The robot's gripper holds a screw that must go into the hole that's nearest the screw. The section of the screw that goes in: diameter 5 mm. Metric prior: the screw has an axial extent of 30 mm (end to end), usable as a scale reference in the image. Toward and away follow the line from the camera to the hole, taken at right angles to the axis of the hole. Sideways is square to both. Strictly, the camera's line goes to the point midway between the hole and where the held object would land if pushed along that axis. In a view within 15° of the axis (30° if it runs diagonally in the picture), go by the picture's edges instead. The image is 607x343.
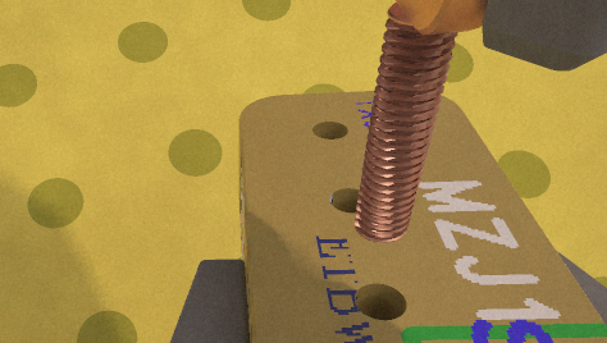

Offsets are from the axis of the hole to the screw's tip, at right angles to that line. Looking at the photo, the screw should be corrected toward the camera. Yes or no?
No
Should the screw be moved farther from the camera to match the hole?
Yes
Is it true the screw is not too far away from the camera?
Yes
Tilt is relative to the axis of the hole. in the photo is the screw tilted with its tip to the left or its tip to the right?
right
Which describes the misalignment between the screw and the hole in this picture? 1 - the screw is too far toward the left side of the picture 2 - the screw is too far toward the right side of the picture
1
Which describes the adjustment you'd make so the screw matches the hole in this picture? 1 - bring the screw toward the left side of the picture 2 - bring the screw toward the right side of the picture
2
